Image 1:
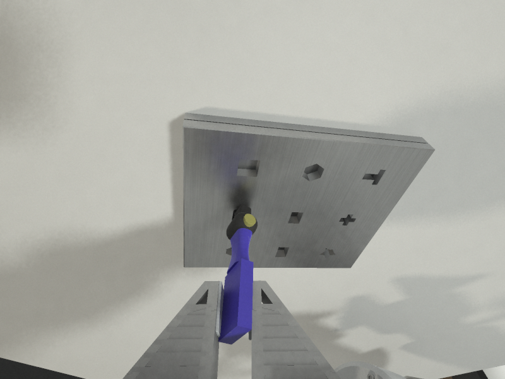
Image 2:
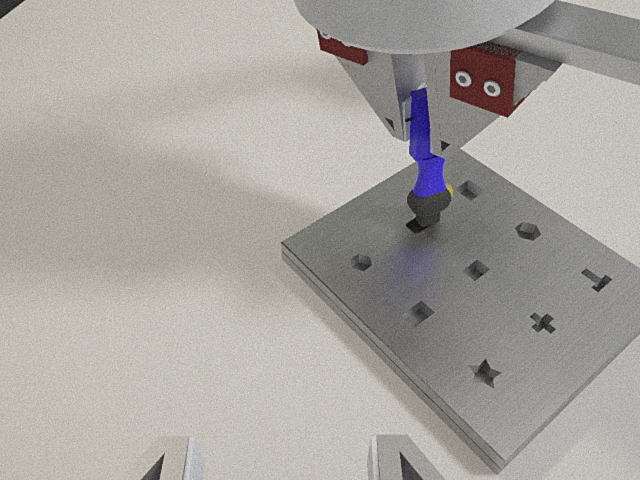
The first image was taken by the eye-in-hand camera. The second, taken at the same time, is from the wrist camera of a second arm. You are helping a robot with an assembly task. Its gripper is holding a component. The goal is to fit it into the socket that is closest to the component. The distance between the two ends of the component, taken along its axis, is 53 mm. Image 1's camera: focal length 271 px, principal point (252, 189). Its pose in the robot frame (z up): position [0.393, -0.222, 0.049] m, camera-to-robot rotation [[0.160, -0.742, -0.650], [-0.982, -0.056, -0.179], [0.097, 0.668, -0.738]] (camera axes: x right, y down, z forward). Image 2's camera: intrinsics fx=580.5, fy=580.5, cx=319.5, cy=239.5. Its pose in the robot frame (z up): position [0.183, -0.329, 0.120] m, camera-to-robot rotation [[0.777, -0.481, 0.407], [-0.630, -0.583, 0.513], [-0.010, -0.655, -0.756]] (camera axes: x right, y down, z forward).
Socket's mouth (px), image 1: (239, 215)
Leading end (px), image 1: (242, 211)
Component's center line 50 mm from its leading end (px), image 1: (235, 324)
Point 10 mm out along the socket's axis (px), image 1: (240, 232)
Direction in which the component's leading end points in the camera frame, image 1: [0.02, -0.66, 0.75]
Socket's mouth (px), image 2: (418, 224)
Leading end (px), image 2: (427, 220)
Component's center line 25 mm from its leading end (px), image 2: (430, 165)
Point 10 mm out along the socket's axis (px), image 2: (421, 205)
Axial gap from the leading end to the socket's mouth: 0.6 mm
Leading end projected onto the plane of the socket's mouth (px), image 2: (427, 221)
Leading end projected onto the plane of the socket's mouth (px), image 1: (242, 210)
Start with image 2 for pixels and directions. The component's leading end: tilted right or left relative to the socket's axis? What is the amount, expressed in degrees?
Right, 6°
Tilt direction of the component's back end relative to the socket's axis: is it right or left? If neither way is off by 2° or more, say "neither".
Left
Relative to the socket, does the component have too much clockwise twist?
Yes.
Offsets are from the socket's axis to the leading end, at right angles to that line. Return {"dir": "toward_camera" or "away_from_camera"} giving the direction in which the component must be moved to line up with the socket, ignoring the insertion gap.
{"dir": "toward_camera"}
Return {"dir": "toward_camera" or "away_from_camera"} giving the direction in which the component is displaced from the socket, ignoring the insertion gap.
{"dir": "away_from_camera"}
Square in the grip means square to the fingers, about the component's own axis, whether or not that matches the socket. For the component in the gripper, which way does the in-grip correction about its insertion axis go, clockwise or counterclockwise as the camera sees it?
counterclockwise
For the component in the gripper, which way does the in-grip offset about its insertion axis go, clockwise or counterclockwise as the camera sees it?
clockwise
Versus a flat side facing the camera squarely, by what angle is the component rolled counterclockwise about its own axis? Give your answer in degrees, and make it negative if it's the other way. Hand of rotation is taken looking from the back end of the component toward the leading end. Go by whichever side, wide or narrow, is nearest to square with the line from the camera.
30
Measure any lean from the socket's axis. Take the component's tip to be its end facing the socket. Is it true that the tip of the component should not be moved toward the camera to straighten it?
Yes
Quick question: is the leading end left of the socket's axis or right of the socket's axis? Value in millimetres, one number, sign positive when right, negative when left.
3.1
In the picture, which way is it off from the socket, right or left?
right
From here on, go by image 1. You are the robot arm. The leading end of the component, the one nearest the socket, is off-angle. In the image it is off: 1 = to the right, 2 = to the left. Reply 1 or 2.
1
